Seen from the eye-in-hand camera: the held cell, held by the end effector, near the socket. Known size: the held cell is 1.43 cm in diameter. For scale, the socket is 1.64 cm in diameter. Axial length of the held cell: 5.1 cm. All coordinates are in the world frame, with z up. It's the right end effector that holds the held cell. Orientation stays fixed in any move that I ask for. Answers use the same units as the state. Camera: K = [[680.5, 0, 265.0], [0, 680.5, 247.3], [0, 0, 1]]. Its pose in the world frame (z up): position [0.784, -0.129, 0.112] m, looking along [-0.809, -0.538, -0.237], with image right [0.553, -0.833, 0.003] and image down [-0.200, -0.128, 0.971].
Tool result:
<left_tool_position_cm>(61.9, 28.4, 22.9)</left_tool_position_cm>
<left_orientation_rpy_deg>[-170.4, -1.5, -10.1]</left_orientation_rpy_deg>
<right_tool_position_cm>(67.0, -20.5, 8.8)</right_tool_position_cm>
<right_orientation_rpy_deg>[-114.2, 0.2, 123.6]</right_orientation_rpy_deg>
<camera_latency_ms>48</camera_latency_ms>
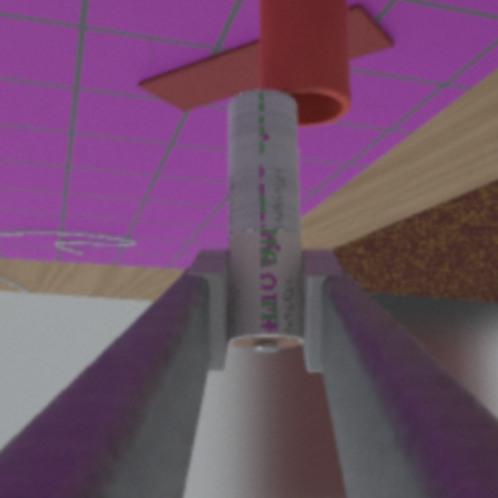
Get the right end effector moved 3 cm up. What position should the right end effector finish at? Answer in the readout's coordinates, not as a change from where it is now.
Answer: (67.0, -20.5, 11.8)

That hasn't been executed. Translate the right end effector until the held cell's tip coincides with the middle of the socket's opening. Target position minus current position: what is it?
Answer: (-0.1, -1.2, -0.3)
